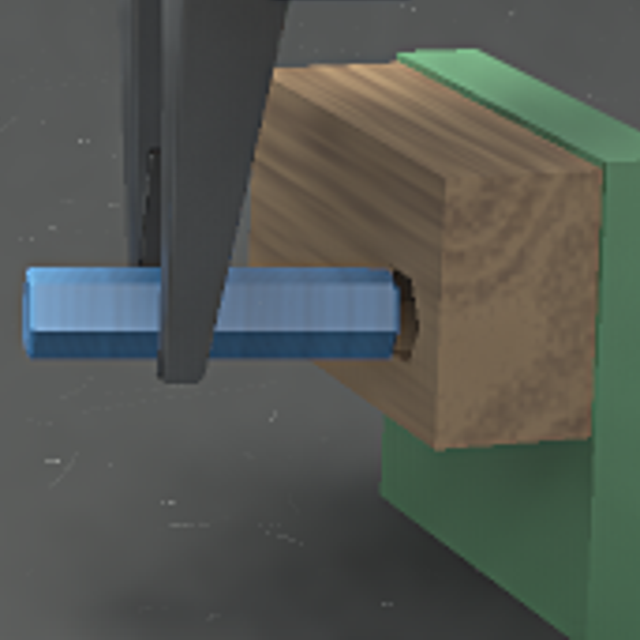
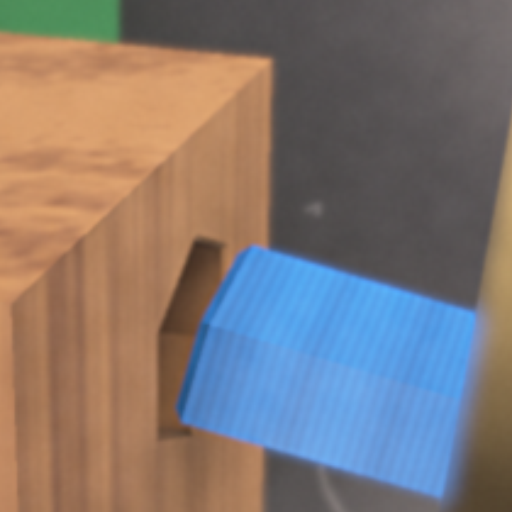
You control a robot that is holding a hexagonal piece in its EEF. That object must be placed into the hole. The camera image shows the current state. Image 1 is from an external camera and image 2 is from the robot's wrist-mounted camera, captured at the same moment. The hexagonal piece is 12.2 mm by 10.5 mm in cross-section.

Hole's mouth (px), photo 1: [399, 315]
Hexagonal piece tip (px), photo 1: [392, 314]
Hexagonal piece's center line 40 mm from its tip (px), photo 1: [92, 313]
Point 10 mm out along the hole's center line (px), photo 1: [329, 320]
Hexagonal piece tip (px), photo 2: [214, 333]
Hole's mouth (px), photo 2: [195, 336]
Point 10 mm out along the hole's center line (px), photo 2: [360, 351]
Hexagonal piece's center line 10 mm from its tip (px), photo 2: [374, 381]
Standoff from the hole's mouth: 1.3 mm
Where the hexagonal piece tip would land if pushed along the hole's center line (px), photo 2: [192, 331]
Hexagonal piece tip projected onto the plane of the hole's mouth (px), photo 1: [401, 313]
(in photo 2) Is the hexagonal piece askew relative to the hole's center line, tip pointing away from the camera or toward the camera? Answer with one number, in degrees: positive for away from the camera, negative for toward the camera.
-6
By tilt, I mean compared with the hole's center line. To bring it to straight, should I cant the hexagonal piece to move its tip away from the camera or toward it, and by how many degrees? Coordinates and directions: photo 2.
Tip away from the camera, 6°
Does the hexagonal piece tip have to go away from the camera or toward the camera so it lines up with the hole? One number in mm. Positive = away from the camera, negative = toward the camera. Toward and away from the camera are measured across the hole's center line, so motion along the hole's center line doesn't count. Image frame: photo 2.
0.7
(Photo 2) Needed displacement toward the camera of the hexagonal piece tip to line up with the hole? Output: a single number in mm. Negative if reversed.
-0.7
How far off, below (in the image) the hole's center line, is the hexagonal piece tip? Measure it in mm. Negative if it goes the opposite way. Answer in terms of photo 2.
-0.3
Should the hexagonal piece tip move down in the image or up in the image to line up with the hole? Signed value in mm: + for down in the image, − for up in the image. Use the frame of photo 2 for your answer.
0.3
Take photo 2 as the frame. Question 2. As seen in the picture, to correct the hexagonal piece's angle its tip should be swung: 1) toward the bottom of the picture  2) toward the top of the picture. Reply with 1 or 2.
1
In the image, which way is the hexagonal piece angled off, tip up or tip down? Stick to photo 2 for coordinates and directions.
Tip up
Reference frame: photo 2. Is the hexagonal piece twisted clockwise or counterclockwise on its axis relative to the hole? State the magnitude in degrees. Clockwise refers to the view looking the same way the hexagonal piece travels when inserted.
Clockwise, 6 deg
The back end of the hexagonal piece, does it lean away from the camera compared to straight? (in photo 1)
Yes
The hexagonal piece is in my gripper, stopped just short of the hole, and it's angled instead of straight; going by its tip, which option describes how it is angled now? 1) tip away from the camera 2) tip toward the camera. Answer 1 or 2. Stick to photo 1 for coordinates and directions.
2
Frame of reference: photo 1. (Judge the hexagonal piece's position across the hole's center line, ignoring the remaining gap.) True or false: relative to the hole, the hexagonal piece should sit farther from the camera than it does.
True
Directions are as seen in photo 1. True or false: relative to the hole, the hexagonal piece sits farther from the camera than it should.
False
